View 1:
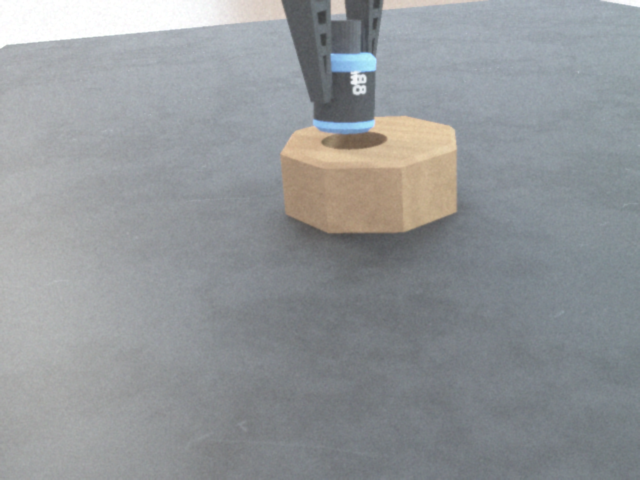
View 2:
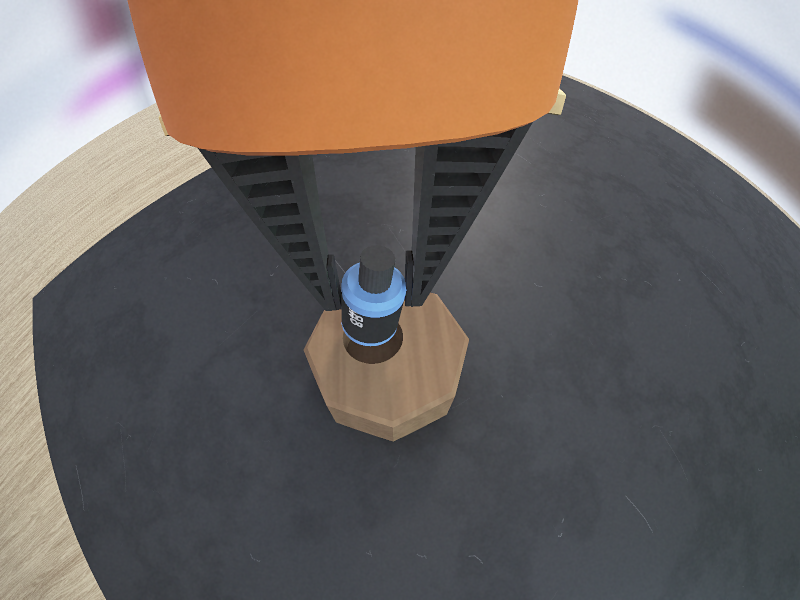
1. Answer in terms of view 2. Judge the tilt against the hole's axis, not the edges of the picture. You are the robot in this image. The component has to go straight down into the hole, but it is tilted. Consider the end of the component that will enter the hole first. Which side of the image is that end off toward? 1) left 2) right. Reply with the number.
1
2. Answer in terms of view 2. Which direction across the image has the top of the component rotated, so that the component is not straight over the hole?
Right
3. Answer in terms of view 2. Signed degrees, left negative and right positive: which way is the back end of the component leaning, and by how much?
+7°
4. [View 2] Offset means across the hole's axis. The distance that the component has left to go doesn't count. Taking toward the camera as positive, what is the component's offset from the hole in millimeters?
-4 mm
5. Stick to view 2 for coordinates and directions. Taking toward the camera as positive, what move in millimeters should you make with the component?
4 mm
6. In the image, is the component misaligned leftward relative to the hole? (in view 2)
Yes
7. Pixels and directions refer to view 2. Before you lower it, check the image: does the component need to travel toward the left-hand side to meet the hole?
No
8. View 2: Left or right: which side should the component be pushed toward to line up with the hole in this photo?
right
